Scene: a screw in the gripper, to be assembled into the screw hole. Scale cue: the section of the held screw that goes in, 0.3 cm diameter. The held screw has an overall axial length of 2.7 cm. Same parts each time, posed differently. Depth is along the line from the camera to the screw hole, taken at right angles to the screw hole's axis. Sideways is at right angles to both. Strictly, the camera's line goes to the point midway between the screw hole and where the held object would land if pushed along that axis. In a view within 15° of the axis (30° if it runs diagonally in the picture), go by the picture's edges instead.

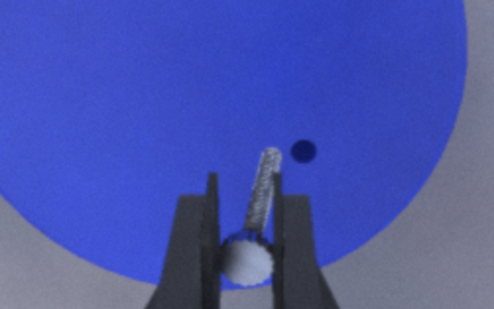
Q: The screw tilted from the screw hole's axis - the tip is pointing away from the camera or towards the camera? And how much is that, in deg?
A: 3.3° towards
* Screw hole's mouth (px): (303, 151)
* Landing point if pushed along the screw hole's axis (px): (271, 129)
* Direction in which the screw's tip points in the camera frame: [0.13, -0.57, 0.81]

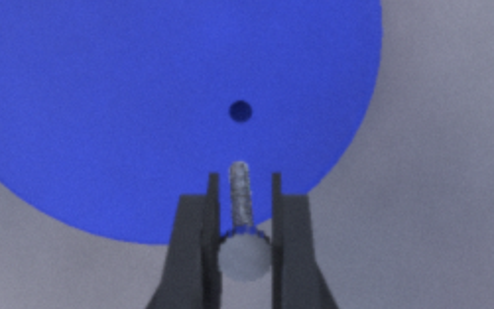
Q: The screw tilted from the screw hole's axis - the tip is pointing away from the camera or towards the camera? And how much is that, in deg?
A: 0.5° away
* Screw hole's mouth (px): (240, 111)
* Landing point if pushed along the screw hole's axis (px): (243, 102)
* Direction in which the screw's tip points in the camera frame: [-0.06, -0.47, 0.88]

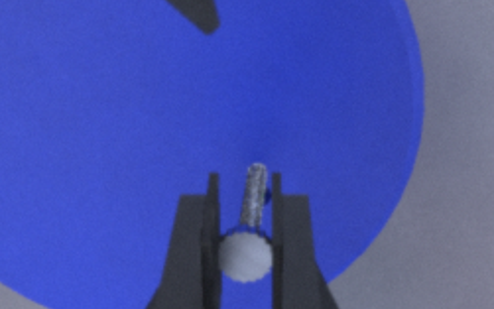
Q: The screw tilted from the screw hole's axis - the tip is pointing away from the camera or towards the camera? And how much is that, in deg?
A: 4.3° away
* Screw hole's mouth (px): (257, 195)
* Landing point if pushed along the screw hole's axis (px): (257, 166)
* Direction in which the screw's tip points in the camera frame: [0.05, -0.46, 0.89]

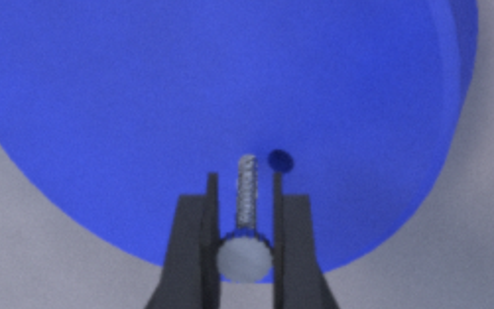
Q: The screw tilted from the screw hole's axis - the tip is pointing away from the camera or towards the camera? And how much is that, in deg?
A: 14.3° away
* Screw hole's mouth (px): (280, 161)
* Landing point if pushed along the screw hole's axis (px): (251, 156)
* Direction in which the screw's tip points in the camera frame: [0.00, -0.52, 0.85]
